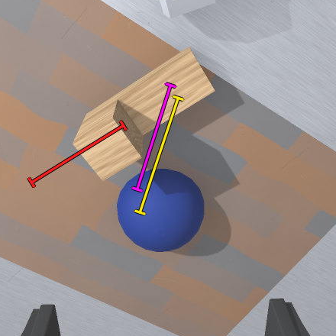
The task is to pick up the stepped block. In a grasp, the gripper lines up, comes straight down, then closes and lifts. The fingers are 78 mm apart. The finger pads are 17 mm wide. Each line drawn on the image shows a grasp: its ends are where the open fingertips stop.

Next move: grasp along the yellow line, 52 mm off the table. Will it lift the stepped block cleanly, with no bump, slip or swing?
No
